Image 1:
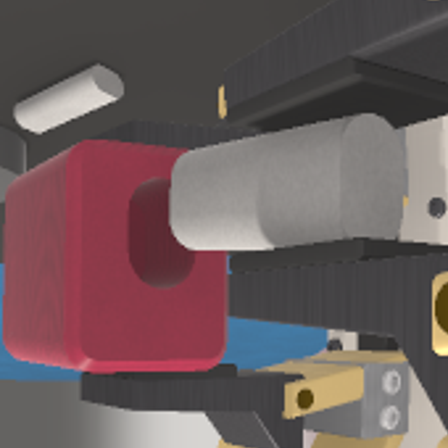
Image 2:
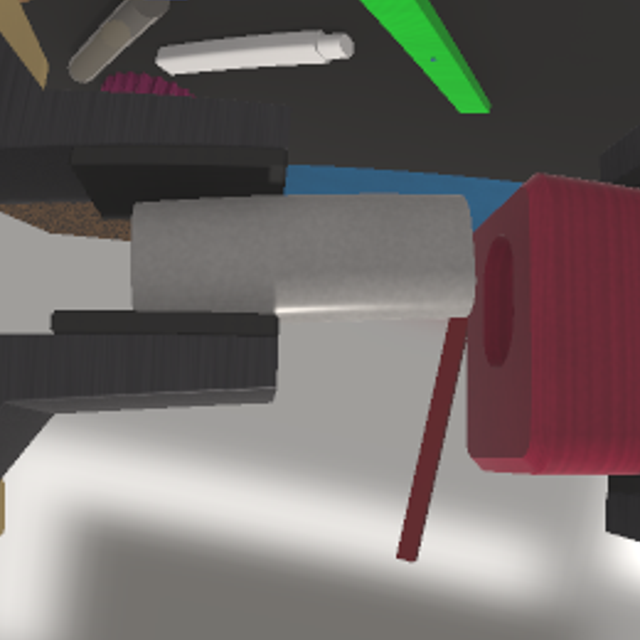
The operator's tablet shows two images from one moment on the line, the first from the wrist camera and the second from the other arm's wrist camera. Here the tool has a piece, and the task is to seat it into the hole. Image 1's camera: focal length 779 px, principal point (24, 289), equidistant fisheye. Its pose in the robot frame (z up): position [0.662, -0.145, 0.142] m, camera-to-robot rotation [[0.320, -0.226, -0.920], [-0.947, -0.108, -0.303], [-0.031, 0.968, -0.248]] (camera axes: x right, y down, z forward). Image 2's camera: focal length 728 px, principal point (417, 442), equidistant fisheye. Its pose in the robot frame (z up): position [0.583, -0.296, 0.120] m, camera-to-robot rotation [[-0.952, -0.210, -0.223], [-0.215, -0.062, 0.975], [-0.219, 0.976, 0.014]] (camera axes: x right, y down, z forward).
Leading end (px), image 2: (461, 256)
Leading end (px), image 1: (198, 199)

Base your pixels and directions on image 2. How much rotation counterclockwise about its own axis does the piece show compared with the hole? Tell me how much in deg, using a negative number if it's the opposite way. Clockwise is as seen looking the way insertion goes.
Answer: 0

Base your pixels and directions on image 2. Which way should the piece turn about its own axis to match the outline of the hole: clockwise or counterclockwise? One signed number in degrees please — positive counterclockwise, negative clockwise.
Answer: 0
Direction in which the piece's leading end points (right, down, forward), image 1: [-0.30, -0.05, 0.95]

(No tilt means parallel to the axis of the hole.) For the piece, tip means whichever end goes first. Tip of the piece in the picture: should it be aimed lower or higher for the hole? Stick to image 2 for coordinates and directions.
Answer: lower

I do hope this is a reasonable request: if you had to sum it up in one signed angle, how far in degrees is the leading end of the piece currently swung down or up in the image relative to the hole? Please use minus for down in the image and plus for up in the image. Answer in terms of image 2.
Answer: +5°
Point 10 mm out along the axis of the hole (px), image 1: (193, 226)

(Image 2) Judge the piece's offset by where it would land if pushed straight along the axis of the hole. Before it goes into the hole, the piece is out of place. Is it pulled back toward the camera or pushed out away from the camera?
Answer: Pulled back
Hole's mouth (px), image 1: (162, 232)
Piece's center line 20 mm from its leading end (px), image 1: (271, 192)

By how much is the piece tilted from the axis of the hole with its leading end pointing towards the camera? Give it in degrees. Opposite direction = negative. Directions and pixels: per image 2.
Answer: -1
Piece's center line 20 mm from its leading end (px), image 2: (304, 258)

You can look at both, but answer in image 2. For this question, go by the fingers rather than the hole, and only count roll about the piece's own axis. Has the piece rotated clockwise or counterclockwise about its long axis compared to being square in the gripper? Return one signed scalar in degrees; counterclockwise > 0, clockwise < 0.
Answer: 0
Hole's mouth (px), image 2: (497, 301)

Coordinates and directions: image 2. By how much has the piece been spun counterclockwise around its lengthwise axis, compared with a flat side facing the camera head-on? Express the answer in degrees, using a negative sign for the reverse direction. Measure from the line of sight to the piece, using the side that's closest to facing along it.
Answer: 15
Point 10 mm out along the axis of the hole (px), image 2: (424, 296)
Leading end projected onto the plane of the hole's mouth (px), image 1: (180, 204)
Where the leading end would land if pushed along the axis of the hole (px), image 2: (505, 259)
